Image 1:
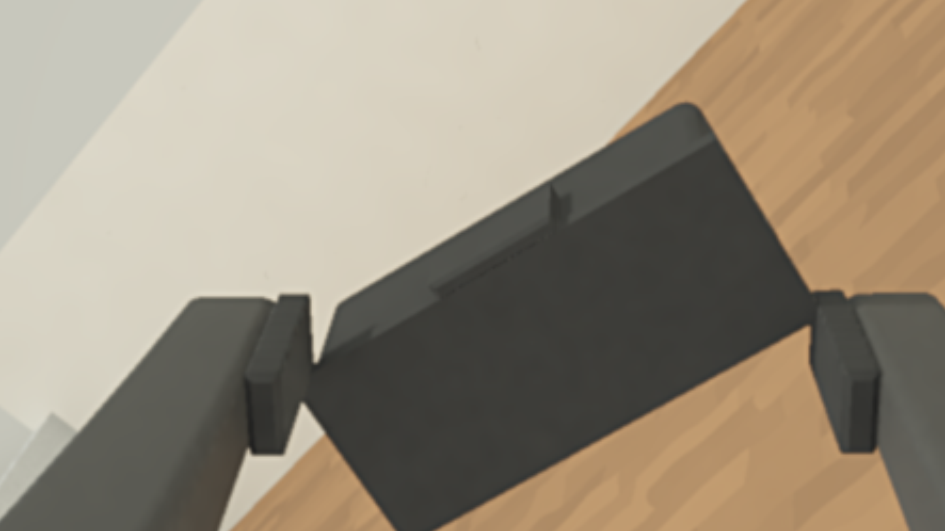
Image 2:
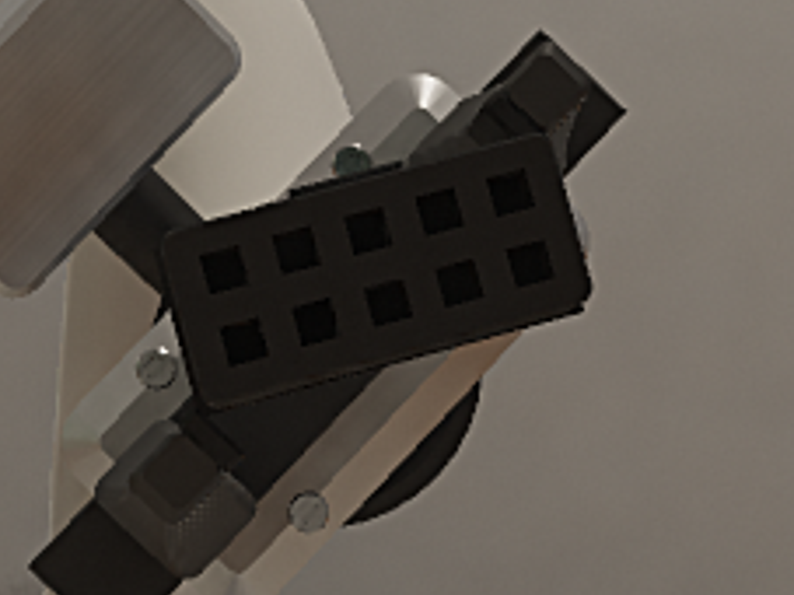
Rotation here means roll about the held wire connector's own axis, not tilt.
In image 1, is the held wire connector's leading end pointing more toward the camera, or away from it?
Away

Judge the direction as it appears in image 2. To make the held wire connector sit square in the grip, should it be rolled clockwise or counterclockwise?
Counterclockwise

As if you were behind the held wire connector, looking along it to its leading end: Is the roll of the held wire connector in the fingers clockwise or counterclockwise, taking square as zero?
Counterclockwise
